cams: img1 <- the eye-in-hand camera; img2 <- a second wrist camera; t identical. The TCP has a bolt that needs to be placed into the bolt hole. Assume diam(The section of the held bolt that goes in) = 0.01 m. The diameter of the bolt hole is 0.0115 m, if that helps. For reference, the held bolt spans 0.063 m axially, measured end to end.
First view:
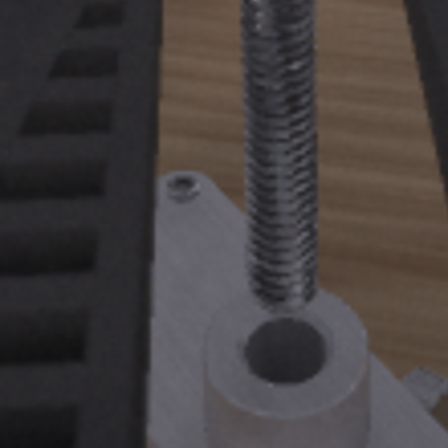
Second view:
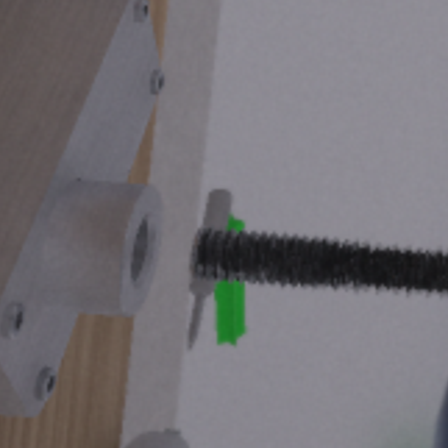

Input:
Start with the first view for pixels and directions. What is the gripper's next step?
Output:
It's lined up and straight, so guide it straight in.
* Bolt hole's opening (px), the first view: (285, 344)
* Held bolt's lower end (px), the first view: (283, 287)
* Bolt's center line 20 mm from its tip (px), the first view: (280, 162)
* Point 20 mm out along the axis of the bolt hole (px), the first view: (283, 222)
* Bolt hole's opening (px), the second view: (143, 250)
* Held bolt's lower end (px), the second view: (196, 252)
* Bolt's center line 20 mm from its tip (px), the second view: (308, 261)
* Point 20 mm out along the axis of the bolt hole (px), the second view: (256, 259)
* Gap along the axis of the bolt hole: 9.3 mm
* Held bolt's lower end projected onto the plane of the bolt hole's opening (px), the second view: (144, 248)
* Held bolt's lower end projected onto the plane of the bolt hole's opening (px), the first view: (284, 343)
